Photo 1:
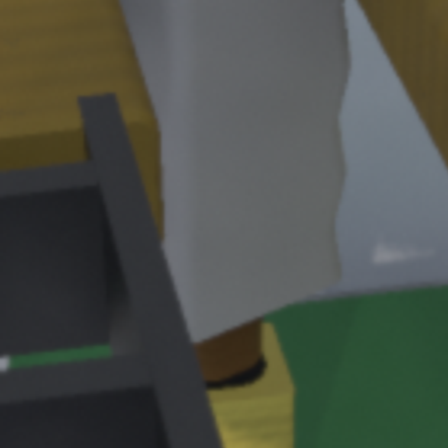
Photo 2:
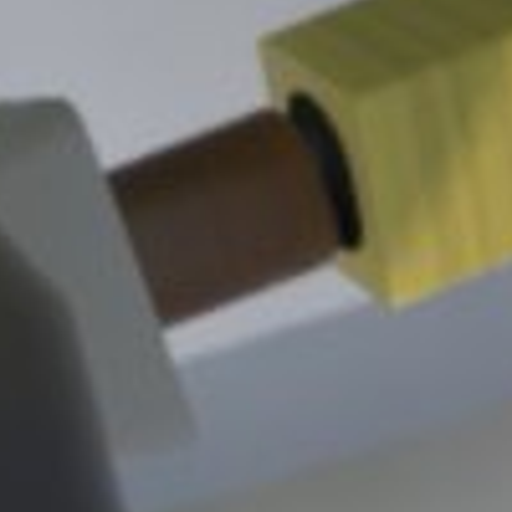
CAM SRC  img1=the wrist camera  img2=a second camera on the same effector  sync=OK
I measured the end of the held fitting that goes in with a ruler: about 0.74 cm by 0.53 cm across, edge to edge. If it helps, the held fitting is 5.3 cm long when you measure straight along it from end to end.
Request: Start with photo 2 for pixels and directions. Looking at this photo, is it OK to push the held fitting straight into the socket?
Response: No. Roll the held fitting 21 degrees clockwise, as seen from its tail end. Then guide it straight in.
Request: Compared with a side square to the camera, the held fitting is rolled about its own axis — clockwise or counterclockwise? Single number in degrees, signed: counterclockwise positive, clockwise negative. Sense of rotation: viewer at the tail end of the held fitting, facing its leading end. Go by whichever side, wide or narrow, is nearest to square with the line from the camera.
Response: -9
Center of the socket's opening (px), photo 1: (218, 364)
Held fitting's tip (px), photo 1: (218, 354)
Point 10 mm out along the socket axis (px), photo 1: (218, 269)
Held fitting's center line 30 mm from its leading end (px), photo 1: (218, 43)
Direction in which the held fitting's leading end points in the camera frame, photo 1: [0.07, 0.86, 0.51]
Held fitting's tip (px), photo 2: (299, 184)
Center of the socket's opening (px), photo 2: (324, 172)
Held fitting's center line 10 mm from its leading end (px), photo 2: (75, 274)
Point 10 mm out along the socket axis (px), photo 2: (101, 263)
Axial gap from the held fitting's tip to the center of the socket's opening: 1.2 mm
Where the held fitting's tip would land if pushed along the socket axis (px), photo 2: (325, 174)
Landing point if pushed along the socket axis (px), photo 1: (218, 365)
